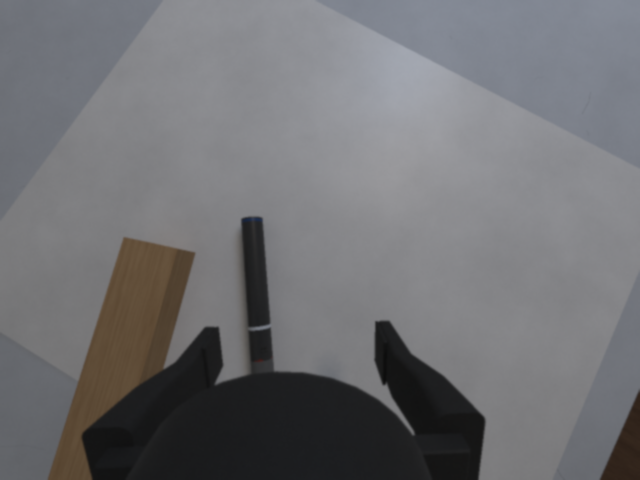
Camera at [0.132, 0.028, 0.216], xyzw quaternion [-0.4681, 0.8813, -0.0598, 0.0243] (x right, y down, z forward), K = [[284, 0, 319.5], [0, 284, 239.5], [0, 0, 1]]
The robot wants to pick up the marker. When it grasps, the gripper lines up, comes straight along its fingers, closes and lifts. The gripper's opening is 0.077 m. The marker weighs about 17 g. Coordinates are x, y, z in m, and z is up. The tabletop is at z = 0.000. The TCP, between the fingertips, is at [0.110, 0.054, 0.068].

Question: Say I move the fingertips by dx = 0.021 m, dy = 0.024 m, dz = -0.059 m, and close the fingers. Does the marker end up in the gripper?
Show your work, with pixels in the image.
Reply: Open fingertips: [204, 319] and [313, 316]
Their height above the table: 0.009 m
Way in: clear.
The fingers overlap it by 0.012 m from their tips.
Width at the pads: 0.016 m
Once gripped, the pads press on it head-on.
Weight: about 17 g
Center of mass: [258, 315]
The pads can hold that.
Answer: Yes.
